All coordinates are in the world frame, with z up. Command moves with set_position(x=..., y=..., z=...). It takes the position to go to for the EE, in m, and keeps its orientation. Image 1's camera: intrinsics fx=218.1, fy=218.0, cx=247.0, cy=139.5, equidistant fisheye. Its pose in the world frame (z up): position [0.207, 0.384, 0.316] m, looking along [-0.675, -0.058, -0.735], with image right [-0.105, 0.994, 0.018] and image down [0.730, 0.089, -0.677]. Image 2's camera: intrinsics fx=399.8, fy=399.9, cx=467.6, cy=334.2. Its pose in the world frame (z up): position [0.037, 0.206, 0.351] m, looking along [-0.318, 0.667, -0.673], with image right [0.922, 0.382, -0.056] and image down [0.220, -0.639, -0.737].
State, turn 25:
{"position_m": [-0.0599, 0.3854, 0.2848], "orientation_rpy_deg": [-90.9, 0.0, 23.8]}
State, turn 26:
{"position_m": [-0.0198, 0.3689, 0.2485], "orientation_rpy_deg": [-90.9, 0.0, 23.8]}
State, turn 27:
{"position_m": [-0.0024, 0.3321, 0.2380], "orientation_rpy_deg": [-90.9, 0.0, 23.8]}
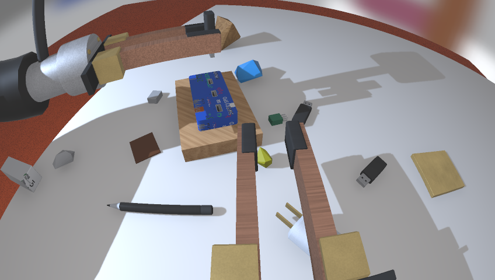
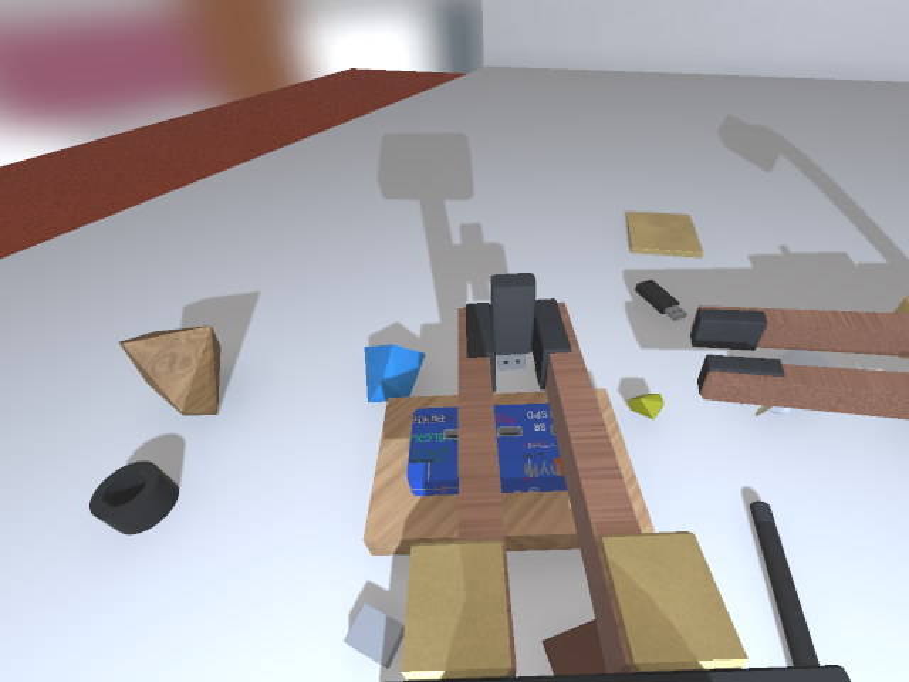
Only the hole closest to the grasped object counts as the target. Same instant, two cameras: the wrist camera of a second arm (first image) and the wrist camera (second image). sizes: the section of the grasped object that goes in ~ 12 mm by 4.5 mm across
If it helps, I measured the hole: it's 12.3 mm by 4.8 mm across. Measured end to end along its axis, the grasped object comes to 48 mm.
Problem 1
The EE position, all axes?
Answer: [-0.0024, 0.3321, 0.2380]
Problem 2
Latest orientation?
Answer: [-90.9, 0.0, 23.8]
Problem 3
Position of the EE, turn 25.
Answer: [-0.0599, 0.3854, 0.2848]
